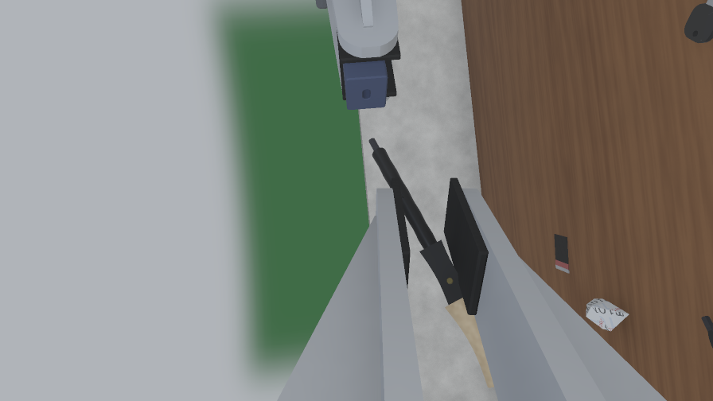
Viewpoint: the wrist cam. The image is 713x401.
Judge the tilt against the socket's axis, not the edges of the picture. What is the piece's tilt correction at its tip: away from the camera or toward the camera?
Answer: The tip needs 7° away from the camera.

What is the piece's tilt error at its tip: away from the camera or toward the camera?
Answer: The tip is off by 7° toward the camera.

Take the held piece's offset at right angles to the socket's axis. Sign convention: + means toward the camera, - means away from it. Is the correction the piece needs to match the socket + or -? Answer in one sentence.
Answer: The correction is +.

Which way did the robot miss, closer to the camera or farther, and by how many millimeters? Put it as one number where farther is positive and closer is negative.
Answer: +3 mm

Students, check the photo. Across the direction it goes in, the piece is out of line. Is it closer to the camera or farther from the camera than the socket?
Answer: Farther

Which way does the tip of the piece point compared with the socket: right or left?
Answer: Left

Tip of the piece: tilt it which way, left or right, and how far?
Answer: 20° to the right
